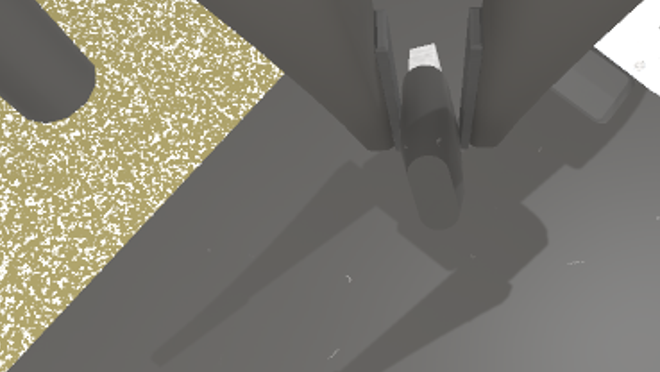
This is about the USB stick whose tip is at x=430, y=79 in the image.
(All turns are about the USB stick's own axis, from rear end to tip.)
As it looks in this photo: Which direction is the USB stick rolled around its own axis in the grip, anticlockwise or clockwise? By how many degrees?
12° anticlockwise

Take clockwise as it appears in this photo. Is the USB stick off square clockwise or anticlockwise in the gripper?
Anticlockwise
